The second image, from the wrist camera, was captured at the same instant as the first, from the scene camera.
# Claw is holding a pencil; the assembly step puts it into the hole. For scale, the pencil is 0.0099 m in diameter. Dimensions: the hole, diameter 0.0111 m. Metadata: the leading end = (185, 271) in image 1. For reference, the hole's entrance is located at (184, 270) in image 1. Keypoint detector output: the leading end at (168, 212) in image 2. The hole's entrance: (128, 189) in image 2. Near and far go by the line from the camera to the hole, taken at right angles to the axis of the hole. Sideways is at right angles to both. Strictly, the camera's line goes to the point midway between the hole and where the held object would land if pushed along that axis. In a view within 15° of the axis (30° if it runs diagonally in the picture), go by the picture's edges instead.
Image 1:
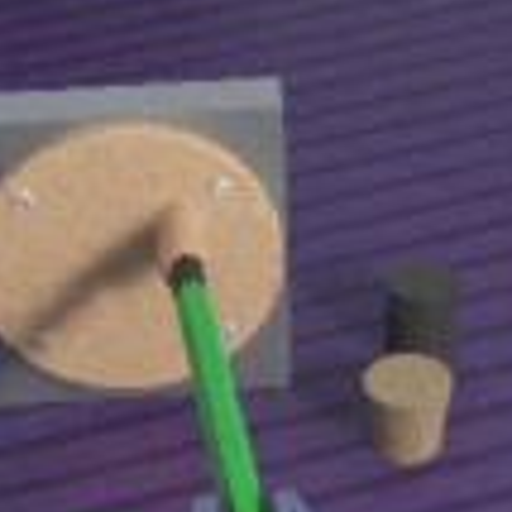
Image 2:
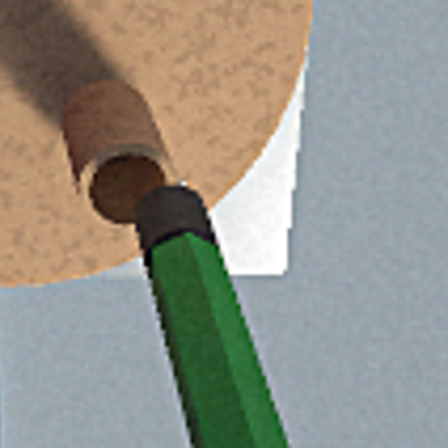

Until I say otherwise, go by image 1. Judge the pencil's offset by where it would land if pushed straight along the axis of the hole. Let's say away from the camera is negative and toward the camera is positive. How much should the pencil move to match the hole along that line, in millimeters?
-4.6 mm
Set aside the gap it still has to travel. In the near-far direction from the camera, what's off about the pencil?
It's too near the camera.
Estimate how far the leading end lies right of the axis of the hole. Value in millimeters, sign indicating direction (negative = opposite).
0.3
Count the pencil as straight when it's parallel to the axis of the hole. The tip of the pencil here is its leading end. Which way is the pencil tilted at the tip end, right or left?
Left
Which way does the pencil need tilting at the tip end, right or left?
Right
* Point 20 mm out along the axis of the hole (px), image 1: (187, 312)
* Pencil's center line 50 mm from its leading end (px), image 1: (211, 379)
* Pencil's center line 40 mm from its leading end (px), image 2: (226, 402)
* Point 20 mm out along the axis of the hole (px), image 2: (149, 256)
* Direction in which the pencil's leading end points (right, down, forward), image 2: [-0.04, -0.50, 0.87]
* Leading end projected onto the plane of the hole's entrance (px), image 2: (160, 190)
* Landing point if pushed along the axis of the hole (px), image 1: (184, 257)
